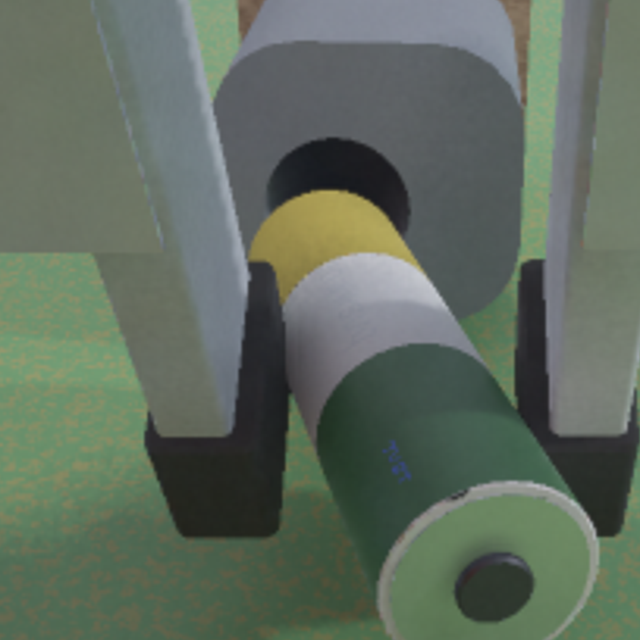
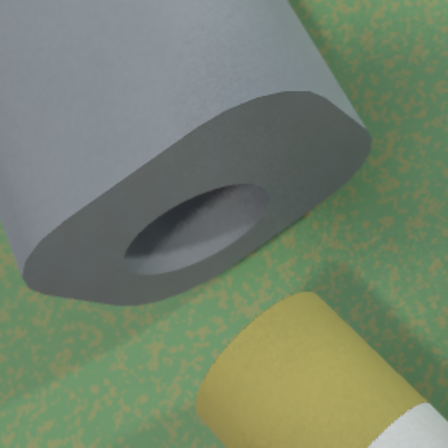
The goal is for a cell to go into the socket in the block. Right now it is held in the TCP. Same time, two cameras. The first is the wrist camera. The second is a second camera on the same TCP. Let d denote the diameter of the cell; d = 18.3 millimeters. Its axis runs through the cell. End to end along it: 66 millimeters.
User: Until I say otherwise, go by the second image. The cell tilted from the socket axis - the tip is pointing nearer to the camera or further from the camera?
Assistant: Further
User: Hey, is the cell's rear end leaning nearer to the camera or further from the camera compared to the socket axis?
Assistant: Nearer
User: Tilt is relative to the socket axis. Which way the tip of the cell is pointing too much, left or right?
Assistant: It points too much to the left.
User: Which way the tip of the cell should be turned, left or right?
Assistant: It should be turned to the right.
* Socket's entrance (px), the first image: (337, 209)
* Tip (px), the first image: (324, 264)
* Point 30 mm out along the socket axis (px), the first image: (315, 308)
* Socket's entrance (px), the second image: (199, 230)
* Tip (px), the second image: (258, 352)
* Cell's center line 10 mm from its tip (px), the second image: (315, 412)
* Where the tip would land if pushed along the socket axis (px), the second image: (199, 230)
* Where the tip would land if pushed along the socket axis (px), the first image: (336, 211)
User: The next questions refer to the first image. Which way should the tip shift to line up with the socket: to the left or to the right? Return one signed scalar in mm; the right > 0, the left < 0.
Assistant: +0.1
